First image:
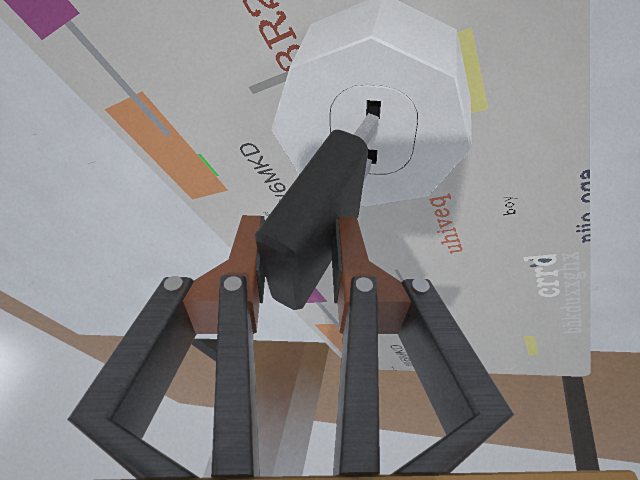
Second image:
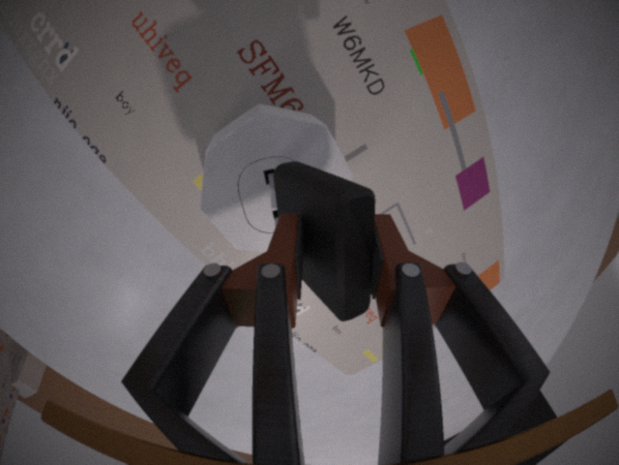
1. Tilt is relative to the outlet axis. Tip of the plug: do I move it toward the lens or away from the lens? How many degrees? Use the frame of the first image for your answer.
Away from the lens, 7.4°

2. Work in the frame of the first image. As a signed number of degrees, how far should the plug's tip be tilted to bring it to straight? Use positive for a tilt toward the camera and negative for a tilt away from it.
-7.4°

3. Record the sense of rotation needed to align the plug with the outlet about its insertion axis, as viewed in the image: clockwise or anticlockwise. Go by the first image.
anticlockwise

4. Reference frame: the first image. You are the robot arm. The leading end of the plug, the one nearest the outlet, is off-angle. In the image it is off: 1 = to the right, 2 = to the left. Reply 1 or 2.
1

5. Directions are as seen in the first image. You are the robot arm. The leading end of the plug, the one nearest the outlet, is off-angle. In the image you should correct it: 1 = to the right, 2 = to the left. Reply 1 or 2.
2
